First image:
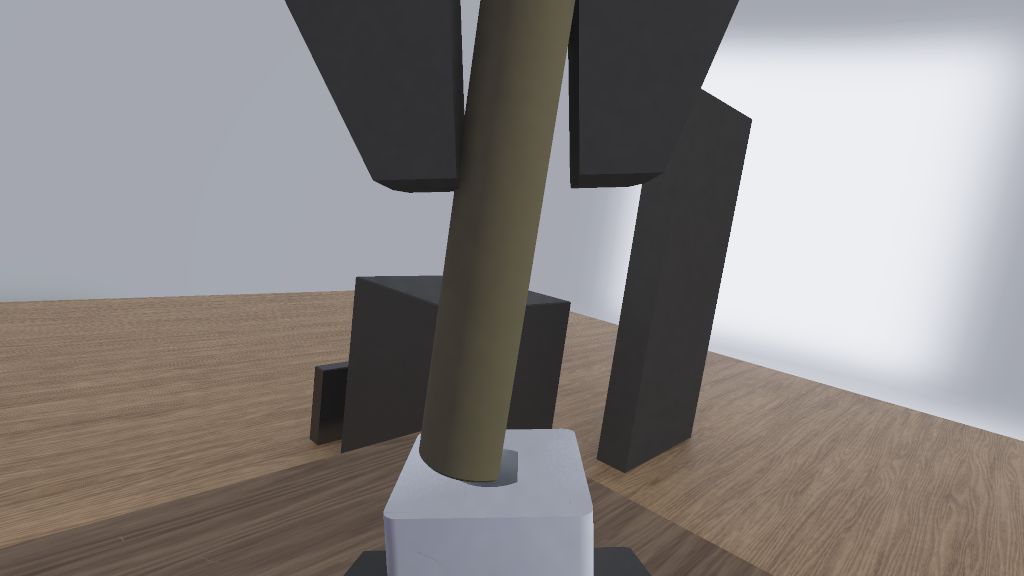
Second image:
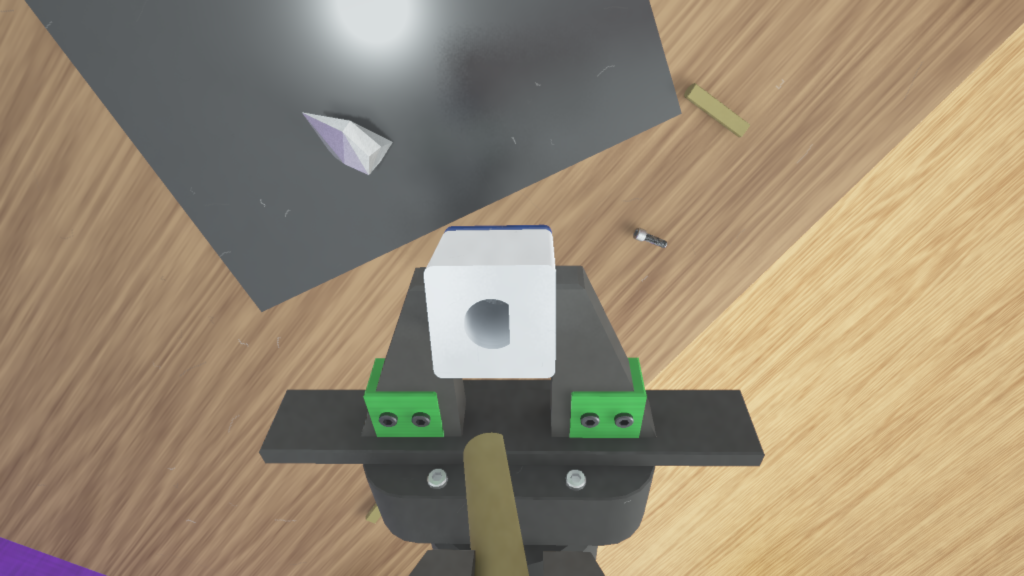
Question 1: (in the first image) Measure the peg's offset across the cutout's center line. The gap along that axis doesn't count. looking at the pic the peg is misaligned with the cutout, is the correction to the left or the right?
to the right
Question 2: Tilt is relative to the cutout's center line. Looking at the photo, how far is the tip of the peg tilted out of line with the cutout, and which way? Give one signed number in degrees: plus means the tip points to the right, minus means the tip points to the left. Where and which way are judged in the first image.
-10.3°
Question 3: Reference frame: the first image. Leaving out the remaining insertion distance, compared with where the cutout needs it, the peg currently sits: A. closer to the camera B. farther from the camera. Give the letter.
A
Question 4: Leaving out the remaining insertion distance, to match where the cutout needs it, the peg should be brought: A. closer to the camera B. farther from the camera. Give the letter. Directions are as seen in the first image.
B
